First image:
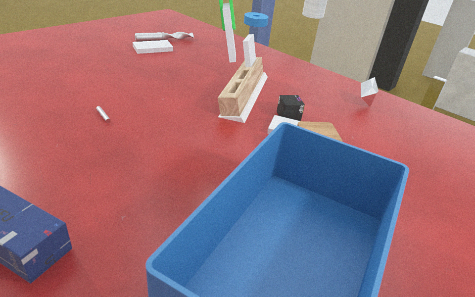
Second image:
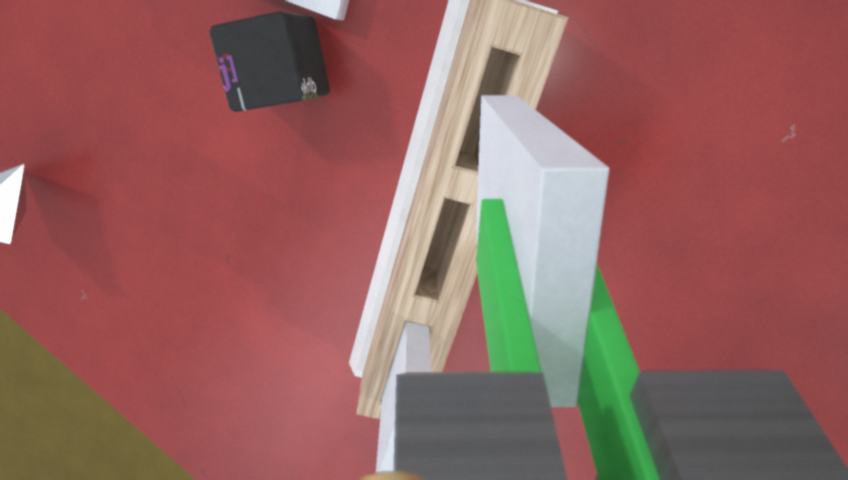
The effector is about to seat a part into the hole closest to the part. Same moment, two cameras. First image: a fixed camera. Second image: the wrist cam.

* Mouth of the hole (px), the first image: [234, 87]
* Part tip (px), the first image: [232, 57]
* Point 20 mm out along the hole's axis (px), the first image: [232, 69]
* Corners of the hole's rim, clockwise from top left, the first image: [235, 81], [241, 81], [234, 92], [227, 92]
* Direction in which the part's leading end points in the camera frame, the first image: [0.12, 0.85, 0.52]
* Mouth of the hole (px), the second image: [486, 113]
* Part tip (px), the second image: [495, 171]
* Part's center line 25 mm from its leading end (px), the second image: [517, 215]
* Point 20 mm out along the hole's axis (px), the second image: [498, 129]
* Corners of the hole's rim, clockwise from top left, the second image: [492, 46], [520, 55], [481, 173], [454, 166]
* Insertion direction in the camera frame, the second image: [-0.02, -0.38, 0.92]
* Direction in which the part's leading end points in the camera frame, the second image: [-0.02, -0.38, 0.92]
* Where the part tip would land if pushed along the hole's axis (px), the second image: [478, 139]
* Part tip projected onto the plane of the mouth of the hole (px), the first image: [236, 84]
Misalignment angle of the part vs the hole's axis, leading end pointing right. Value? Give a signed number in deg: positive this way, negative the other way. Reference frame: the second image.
0.0
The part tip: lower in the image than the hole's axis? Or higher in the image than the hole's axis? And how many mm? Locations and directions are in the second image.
6.3 mm lower
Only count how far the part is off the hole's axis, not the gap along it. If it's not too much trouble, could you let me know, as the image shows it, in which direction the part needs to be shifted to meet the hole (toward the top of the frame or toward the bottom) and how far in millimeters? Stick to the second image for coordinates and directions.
Toward the top of the frame, 6.3 mm
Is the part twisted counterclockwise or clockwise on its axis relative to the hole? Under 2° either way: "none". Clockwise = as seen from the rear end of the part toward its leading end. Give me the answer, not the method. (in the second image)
Counterclockwise
